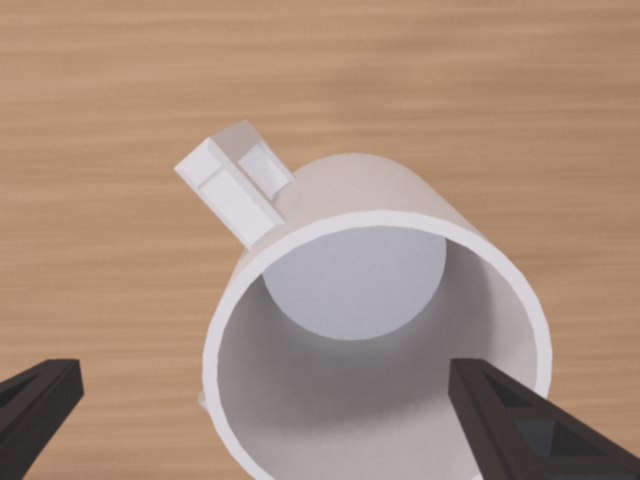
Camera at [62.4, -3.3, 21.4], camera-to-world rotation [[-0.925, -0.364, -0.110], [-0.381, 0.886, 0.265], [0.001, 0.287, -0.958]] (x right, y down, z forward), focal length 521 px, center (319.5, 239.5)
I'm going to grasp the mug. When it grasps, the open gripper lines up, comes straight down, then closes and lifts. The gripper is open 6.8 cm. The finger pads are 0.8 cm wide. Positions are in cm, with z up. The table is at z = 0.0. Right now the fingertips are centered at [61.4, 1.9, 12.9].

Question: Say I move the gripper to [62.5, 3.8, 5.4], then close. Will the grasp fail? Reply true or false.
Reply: false
